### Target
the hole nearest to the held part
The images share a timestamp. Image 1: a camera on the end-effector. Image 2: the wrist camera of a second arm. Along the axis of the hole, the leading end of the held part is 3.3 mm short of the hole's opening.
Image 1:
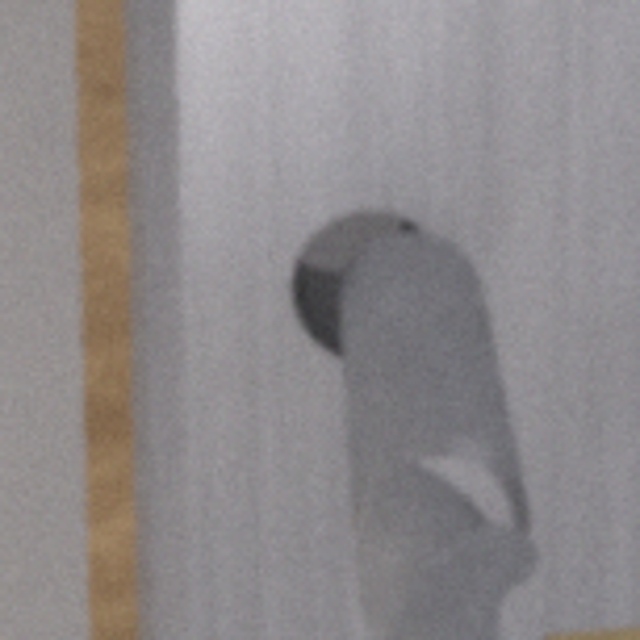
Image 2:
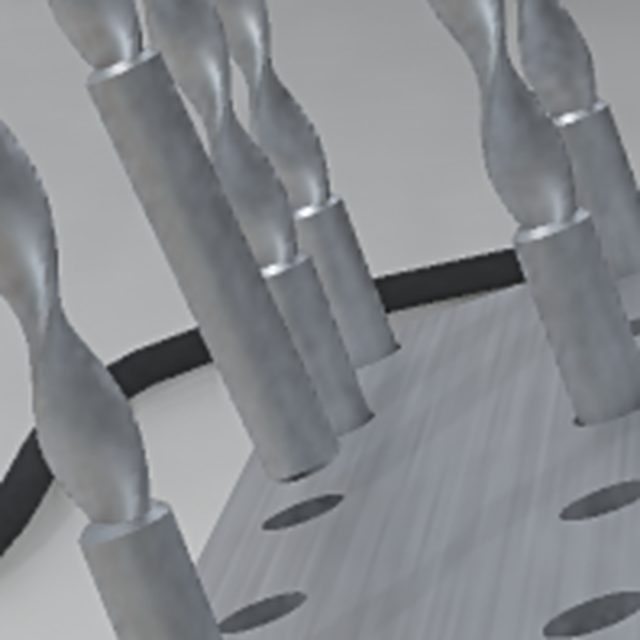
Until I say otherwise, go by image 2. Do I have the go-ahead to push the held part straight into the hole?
Not yet. Swing the held part's rear end 4° to the right, pivoting on its leading end. Shift the held part 1.7 mm to the left. Then guide it straight in.
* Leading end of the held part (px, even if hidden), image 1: (411, 298)
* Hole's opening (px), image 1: (369, 287)
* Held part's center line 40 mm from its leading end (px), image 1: (444, 548)
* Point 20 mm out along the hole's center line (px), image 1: (408, 389)
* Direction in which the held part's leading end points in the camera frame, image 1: [0.06, -0.16, 0.99]
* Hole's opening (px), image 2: (303, 512)
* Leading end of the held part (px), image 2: (308, 469)
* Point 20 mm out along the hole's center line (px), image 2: (217, 291)
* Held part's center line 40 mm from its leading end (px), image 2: (104, 29)
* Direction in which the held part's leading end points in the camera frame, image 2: [0.42, 0.88, 0.21]
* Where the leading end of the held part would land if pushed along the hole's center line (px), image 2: (322, 505)
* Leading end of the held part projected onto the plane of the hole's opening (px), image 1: (404, 282)
